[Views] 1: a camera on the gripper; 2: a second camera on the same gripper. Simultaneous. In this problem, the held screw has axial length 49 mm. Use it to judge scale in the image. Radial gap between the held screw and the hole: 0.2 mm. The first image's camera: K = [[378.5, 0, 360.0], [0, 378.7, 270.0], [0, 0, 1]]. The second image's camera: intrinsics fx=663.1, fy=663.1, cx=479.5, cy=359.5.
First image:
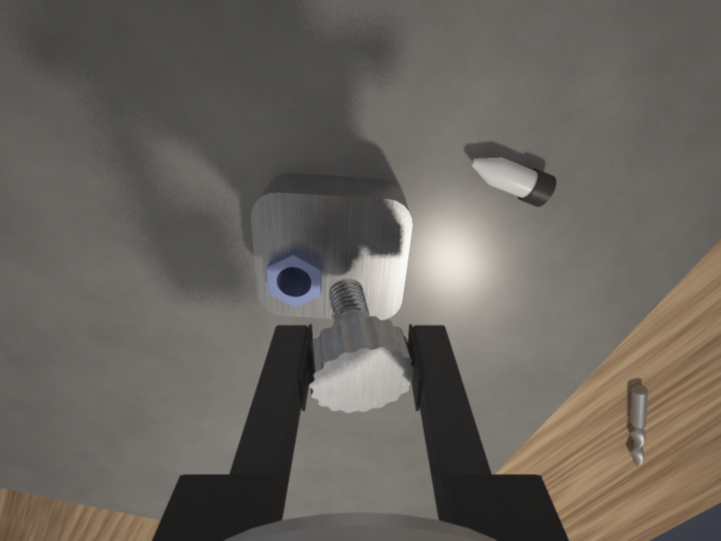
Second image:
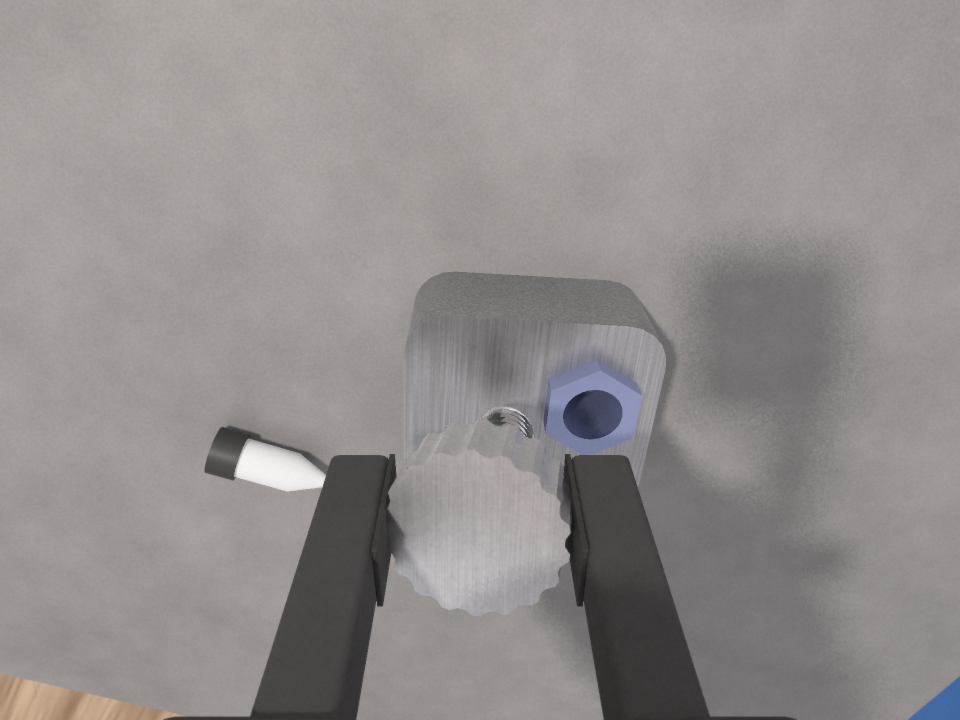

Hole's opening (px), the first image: (294, 282)
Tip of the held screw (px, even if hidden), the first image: (345, 291)
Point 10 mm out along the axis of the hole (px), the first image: (290, 293)
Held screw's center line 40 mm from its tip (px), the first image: (360, 363)
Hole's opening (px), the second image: (592, 415)
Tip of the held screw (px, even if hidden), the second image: (505, 432)
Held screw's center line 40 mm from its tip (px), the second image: (480, 513)
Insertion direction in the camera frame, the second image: [0.00, -0.49, 0.87]
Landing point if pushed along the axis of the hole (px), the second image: (504, 415)
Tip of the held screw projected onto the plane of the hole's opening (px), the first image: (346, 282)
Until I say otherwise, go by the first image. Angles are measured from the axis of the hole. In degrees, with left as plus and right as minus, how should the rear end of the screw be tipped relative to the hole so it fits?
+11.2°
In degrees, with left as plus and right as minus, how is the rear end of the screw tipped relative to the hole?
-11.2°
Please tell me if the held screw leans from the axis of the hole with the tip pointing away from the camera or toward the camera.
Toward
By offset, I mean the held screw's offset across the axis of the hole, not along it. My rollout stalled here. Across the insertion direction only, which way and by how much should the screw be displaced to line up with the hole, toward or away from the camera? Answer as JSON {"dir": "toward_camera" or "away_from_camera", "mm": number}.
{"dir": "away_from_camera", "mm": 5}
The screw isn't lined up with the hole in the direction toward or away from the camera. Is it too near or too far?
Too near
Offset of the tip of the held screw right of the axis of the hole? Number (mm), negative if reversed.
24
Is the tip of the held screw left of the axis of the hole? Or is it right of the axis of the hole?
Right
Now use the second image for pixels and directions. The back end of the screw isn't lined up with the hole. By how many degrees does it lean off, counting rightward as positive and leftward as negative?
-7.4°
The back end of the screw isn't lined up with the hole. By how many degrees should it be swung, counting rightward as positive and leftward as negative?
+7.4°
